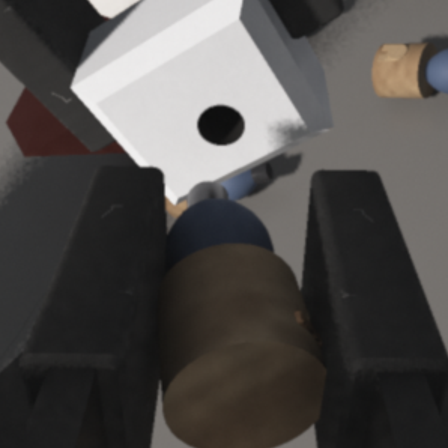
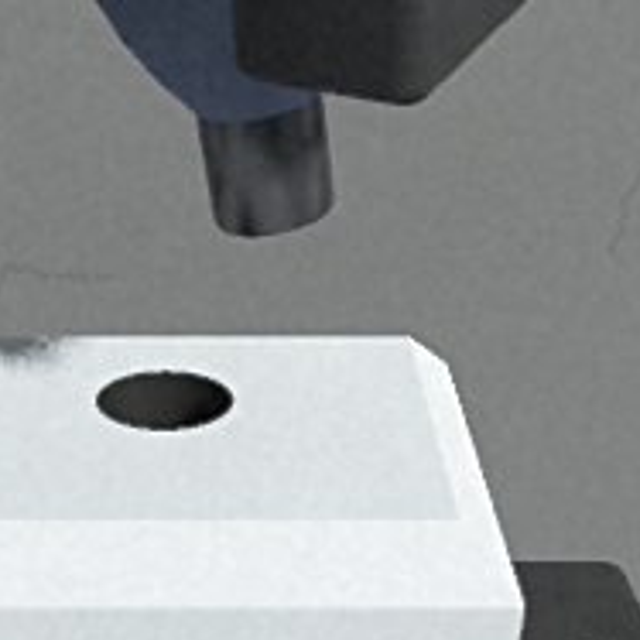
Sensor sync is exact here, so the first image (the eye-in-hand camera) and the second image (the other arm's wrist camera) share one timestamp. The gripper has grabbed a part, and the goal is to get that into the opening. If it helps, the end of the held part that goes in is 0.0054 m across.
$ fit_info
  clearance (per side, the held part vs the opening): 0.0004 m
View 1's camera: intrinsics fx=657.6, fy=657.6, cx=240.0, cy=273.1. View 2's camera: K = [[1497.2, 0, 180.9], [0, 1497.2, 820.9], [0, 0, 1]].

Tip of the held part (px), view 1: (207, 198)
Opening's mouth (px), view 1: (221, 125)
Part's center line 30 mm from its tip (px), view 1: (241, 370)
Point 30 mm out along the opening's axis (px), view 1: (213, 301)
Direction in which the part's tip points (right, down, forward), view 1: [-0.14, -0.62, 0.77]
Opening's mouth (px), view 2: (164, 399)
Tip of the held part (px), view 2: (274, 212)
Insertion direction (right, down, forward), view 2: [0.00, 0.76, 0.65]
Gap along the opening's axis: 6.6 mm
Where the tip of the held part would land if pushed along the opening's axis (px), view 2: (269, 356)
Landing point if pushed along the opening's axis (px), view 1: (209, 167)

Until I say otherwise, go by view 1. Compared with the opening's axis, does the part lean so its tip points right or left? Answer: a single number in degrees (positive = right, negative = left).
-8

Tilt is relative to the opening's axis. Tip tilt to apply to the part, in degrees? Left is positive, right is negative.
-8°

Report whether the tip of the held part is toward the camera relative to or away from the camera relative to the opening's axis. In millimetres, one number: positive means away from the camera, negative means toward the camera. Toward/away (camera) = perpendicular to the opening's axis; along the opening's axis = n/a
6.6

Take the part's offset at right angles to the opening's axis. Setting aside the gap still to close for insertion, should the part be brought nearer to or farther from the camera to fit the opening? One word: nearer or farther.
nearer

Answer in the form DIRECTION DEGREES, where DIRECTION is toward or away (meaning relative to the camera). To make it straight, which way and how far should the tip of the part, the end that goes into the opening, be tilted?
toward 8

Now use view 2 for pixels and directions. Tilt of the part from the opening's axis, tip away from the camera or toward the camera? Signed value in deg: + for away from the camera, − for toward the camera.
2
